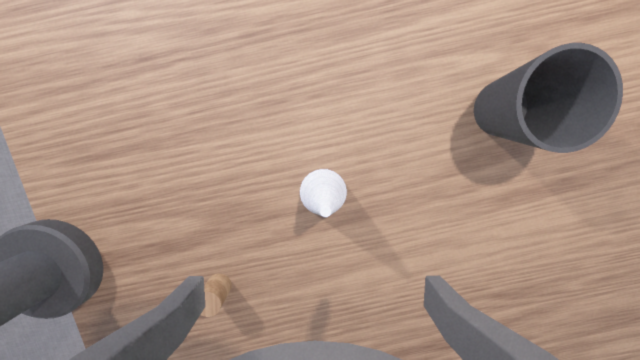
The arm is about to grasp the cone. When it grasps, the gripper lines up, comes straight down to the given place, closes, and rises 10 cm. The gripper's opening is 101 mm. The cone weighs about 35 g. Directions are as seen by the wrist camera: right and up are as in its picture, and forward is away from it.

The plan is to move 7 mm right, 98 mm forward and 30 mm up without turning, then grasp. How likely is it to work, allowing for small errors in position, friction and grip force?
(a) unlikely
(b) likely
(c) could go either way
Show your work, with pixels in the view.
Open fingertips: (261, 207) and (388, 207)
Their height above the table: 41 mm
Way in: clear.
The fingers overlap it by 26 mm from their tips.
Width at the pads: 20 mm
Once gripped, the pads press on it about 15° from head-on.
Weight: about 35 g
Center of mass: (323, 197), 3 mm horizontally from the middle of where it's gripped
The pads can hold that.
Answer: b
